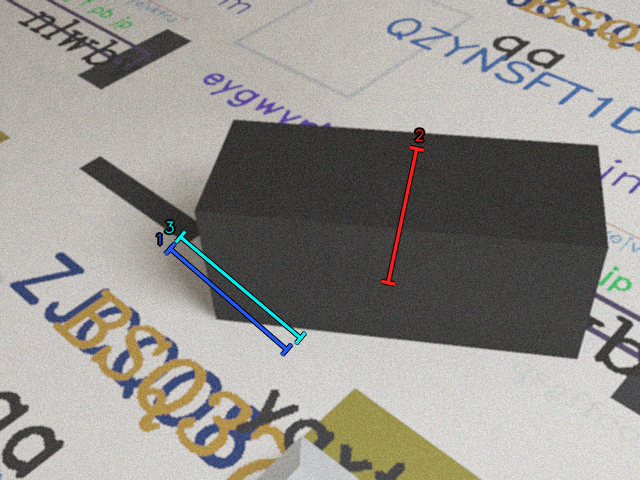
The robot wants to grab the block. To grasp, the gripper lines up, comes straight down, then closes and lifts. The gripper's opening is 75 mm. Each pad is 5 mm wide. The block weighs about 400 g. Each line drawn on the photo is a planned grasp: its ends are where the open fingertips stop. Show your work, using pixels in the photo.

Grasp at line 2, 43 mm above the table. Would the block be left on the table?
Open fingertips: [388, 282] and [416, 148]
Way in: clear.
The fingers overlap it by 15 mm from their tips.
Width at the pads: 54 mm
Once gripped, the pads press on it head-on.
Weight: about 400 g
Center of mass: [400, 235], 2 mm horizontally from the middle of where it's gripped
The pads can hold that.
Answer: No
